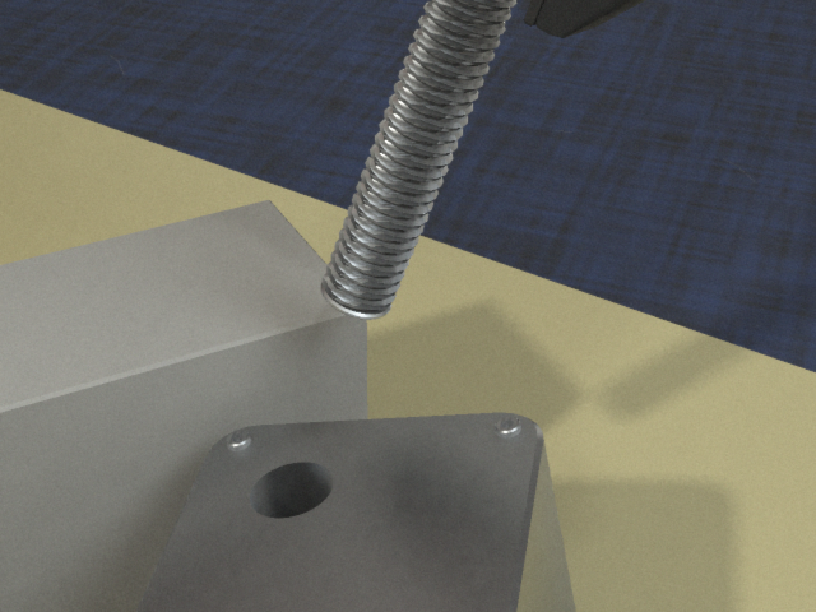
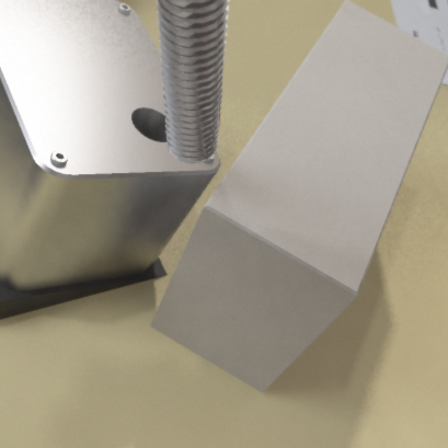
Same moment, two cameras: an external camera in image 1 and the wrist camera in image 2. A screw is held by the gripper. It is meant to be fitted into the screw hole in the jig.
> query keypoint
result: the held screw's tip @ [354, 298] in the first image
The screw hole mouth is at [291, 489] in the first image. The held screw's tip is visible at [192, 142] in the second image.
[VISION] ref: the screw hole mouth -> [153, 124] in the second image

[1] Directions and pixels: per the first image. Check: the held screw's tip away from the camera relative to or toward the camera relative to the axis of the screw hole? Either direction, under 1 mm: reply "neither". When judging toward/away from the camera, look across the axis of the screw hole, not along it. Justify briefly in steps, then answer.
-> The first image: tip at [354, 298], screw hole at [291, 489]
The second image: tip at [192, 142], screw hole at [153, 124]
Let g be the gap along the axis, d the offset away from the first image's camera, and s the offset to the right in the first image
s ≈ 17.3 mm
In the first image it looks 25.5 mm out along the axis: 0.8 g + 0.6 d - 0.03 s = 25.5
In the second image it looks 9.6 mm across the axis (right is positive): 0.9 d - 0.44 s = 9.6
Solving: g = 18.2 mm, d = 19.1 mm
So: away
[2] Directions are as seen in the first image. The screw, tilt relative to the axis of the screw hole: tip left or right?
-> left
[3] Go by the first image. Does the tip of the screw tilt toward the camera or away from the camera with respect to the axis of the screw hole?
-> away
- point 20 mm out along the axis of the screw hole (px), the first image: [259, 383]
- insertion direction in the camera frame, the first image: [0.19, 0.83, 0.52]
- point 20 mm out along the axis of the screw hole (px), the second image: [184, 66]
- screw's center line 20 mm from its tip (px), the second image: [192, 86]
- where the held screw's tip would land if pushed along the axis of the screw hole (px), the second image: [160, 194]
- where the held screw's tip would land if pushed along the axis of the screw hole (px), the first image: [378, 391]
